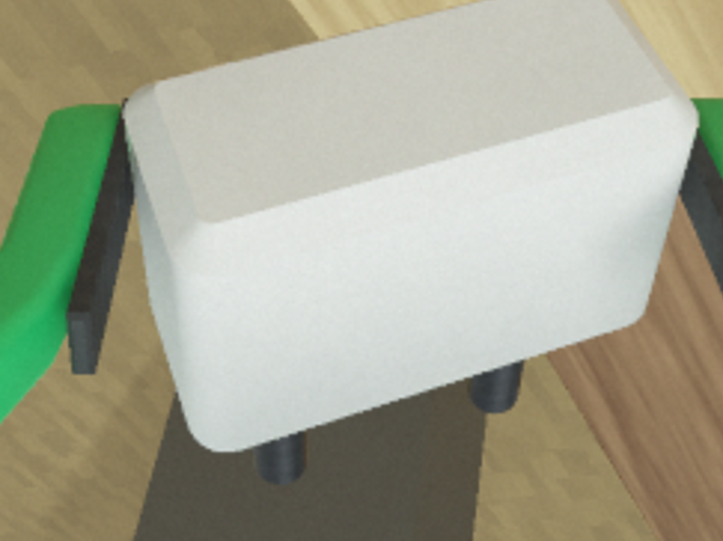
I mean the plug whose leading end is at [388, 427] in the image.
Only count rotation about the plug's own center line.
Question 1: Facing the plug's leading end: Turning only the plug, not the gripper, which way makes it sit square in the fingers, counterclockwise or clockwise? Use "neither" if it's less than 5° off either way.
counterclockwise
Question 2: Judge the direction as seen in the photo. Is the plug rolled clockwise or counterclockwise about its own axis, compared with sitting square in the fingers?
counterclockwise
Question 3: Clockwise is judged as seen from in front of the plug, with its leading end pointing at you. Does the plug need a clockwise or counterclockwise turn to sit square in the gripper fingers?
counterclockwise
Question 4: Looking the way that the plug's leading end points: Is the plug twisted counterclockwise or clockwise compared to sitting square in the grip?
counterclockwise
